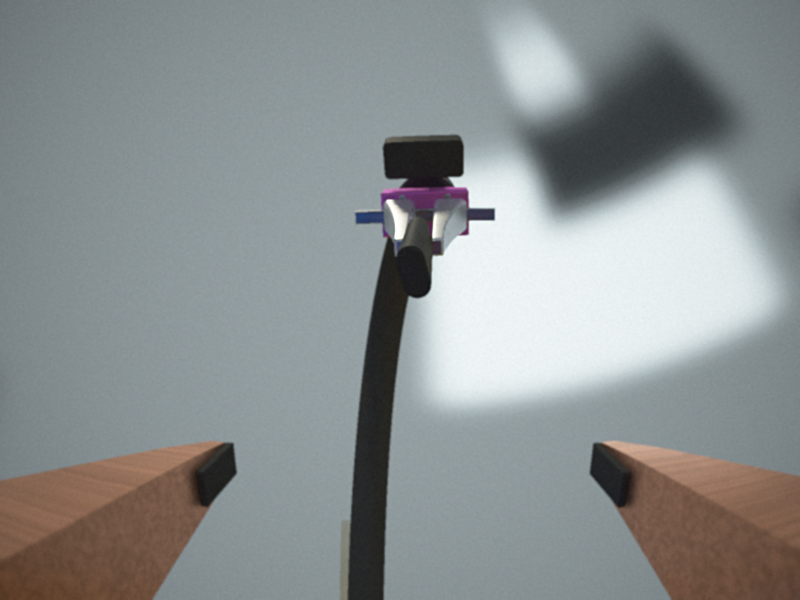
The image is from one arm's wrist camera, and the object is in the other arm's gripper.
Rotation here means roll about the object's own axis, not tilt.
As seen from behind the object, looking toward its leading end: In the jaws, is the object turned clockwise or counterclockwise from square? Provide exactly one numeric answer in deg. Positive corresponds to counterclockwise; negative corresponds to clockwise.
-13

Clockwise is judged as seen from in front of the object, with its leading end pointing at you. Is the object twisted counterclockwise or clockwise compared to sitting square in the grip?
counterclockwise

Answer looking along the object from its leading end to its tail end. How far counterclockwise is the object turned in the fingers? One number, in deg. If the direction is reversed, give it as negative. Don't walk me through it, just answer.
13
